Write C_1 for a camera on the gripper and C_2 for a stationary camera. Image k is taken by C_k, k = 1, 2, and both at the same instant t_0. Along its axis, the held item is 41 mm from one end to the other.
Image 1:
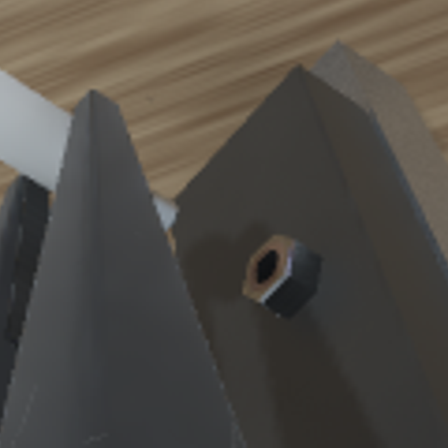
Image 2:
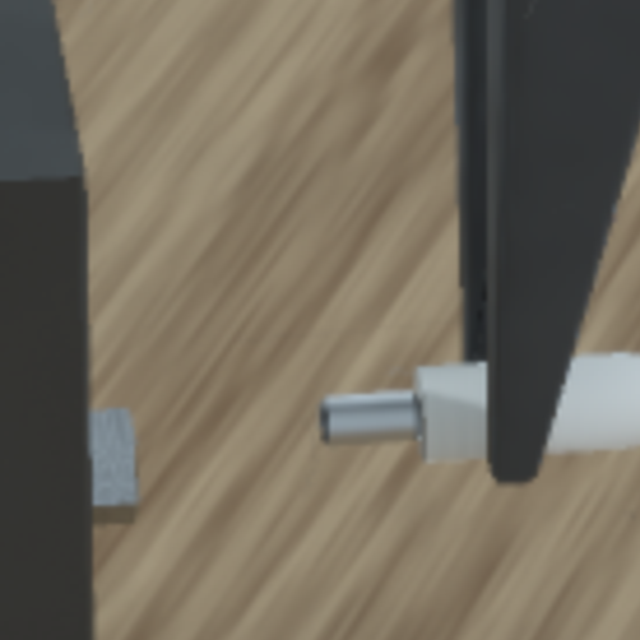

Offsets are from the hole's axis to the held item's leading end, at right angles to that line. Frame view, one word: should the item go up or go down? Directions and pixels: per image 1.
up
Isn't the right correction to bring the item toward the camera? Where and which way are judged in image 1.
No
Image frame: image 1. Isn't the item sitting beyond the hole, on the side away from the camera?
No
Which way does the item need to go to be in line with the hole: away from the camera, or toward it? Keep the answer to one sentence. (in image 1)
It needs to go away from the camera.
